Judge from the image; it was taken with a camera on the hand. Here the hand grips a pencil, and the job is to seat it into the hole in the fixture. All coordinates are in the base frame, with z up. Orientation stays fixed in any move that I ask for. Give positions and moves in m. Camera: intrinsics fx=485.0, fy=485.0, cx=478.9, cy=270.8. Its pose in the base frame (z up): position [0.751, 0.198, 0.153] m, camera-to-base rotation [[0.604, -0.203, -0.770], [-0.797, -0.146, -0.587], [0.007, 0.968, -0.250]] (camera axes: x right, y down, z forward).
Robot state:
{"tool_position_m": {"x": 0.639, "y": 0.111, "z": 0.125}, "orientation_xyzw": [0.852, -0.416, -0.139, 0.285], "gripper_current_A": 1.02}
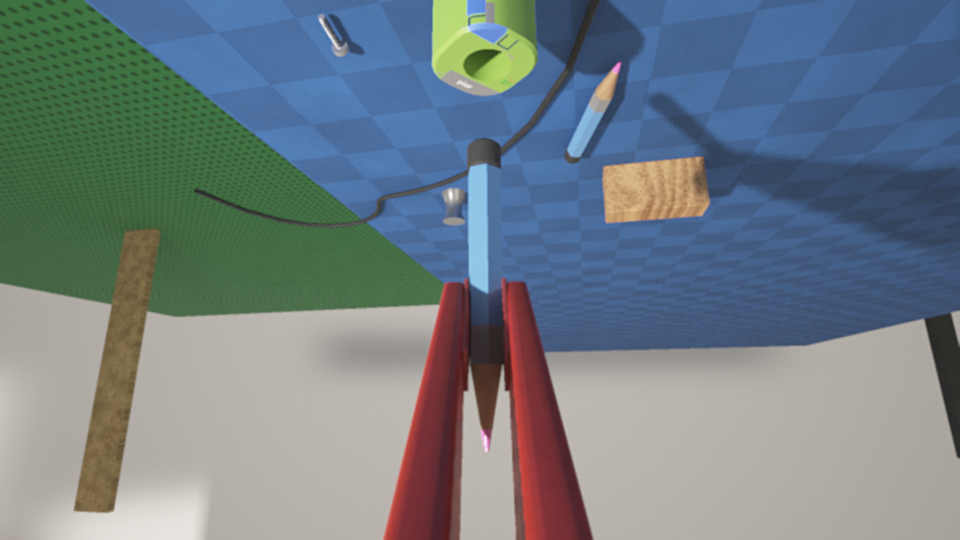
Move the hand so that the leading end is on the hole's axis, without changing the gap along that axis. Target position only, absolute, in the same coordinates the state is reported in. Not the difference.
{"x": 0.641, "y": 0.110, "z": 0.125}
